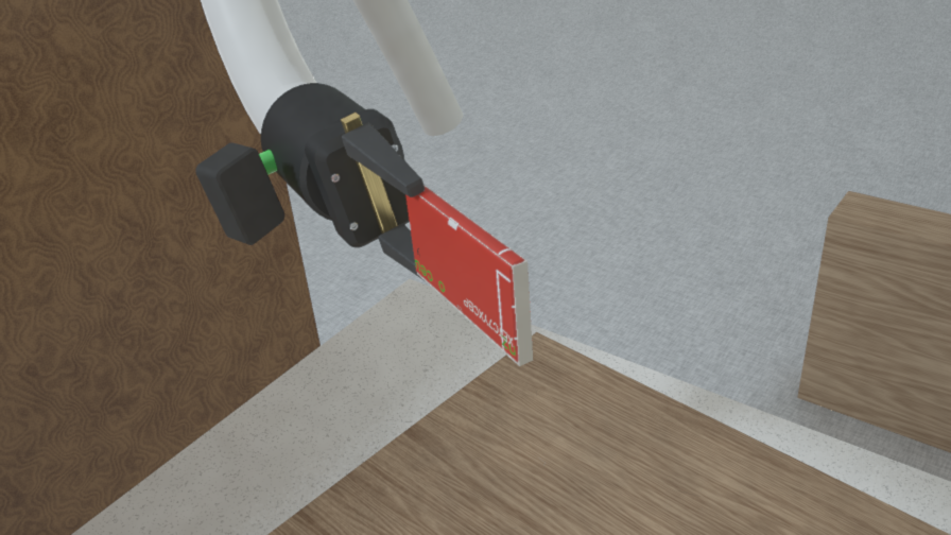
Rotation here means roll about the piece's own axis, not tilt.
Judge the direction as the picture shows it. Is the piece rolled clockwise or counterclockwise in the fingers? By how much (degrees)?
9.9 degrees clockwise
